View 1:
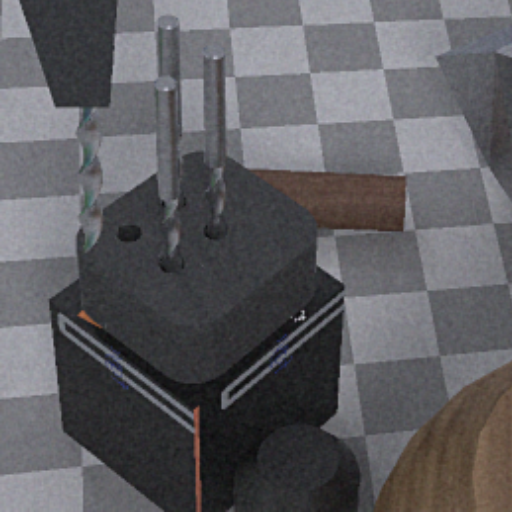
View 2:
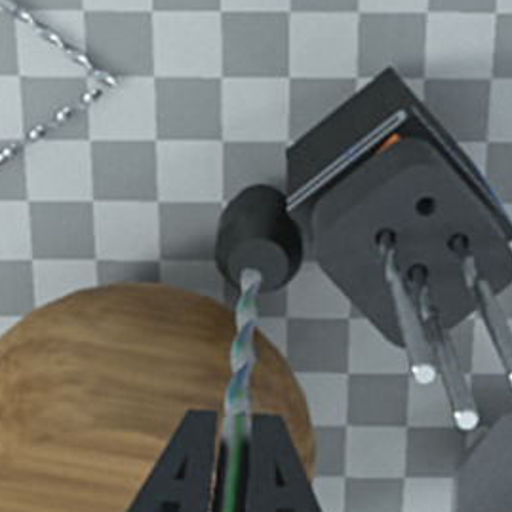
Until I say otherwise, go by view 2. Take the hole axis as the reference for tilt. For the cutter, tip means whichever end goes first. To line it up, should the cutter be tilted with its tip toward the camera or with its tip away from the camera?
Tilt it 2° with its tip away from the camera.
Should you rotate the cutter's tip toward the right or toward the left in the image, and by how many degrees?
Toward the left, 2°
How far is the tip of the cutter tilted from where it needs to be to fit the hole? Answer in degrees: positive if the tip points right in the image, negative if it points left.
+2°
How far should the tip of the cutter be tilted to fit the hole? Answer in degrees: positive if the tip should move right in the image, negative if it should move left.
-2°
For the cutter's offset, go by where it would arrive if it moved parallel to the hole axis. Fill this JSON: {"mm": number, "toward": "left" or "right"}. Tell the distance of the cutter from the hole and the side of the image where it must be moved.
{"mm": 37.1, "toward": "right"}
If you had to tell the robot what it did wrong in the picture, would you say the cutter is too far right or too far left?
I'd say it's too far left.
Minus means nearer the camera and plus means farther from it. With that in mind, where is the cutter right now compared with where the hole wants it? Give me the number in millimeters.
-13.4 mm
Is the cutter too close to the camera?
Yes.
